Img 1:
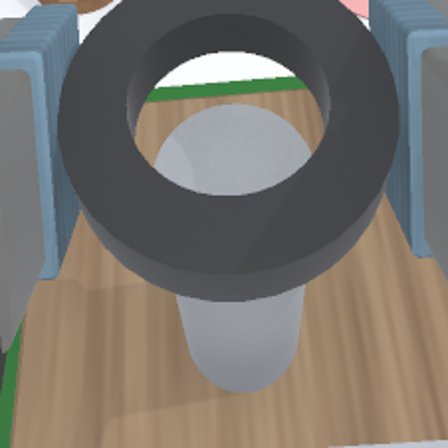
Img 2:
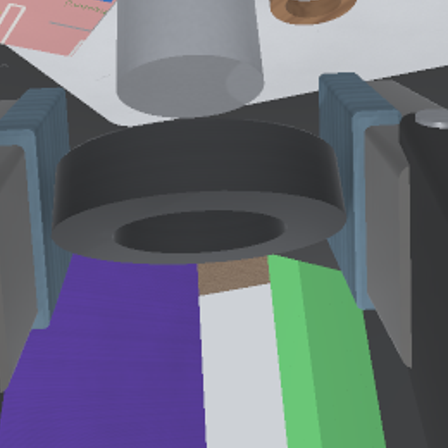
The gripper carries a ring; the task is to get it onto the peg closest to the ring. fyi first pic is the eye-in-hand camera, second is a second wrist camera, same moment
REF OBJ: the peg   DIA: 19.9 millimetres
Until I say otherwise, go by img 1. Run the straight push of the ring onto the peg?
Yes. It's lined up and straight, so push it straight on.

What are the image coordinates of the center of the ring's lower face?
(229, 132)

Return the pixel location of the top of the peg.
(234, 178)

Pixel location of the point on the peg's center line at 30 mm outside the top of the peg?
(226, 35)

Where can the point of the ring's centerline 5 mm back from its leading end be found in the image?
(228, 109)

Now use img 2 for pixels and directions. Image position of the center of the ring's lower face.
(196, 170)

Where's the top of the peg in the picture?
(190, 89)

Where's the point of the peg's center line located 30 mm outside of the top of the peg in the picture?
(203, 338)

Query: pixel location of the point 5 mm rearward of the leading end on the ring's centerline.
(198, 210)

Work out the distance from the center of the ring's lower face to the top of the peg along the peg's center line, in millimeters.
11.1 mm

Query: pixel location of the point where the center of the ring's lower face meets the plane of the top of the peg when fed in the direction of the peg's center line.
(192, 89)

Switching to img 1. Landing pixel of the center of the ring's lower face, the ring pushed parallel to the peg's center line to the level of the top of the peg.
(232, 176)
